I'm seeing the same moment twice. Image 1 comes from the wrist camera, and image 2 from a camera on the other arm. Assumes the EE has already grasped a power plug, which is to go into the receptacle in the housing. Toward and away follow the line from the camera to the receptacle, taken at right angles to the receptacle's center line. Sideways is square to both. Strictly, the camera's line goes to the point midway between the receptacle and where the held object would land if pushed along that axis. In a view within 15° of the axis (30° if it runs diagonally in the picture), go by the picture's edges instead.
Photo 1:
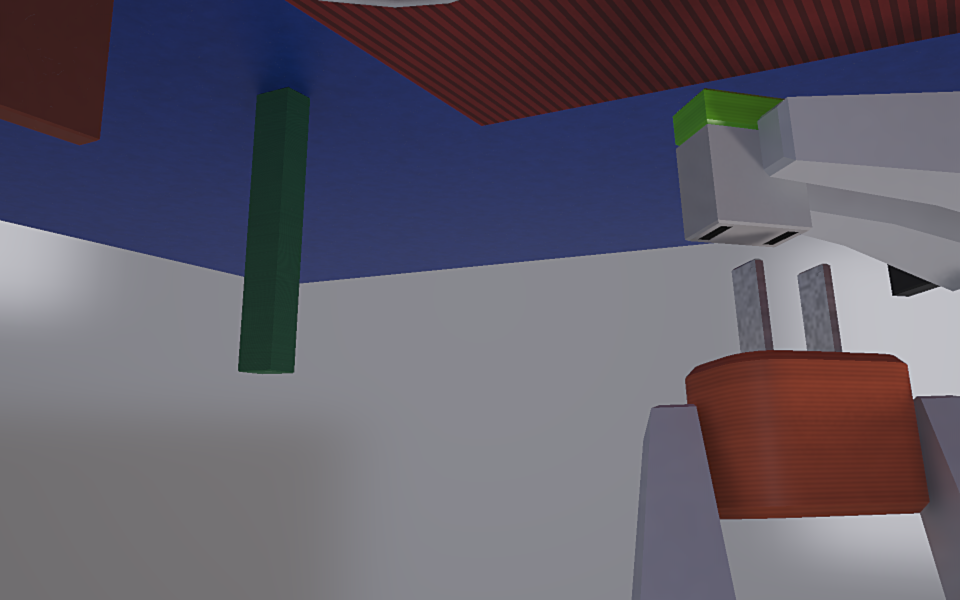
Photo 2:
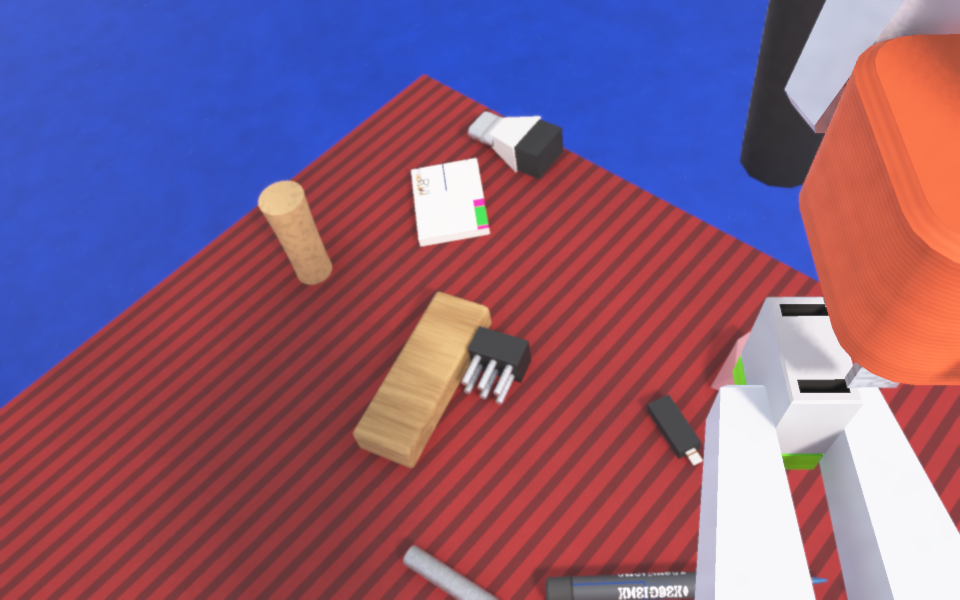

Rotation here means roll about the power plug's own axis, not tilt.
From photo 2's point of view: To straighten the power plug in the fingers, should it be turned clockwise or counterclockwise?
Counterclockwise
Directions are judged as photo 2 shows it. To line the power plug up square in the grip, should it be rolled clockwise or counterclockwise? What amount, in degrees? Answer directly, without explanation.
20° counterclockwise
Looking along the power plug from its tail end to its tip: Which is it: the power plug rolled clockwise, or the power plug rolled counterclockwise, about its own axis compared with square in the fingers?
Clockwise
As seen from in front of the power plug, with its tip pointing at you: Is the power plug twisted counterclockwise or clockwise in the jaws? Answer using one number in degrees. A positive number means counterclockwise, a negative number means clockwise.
20
